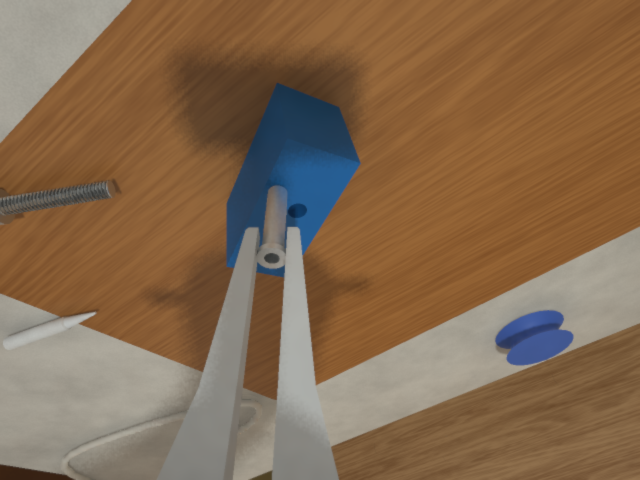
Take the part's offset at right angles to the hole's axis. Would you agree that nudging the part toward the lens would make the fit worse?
Yes

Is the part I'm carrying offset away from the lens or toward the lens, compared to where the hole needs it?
It's offset toward the lens.

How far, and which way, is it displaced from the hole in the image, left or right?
6.1 mm left

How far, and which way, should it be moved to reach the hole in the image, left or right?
6.1 mm right

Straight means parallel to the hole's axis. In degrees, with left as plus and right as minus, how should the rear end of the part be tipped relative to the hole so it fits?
-8°

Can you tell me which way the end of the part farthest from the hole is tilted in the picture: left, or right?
Left
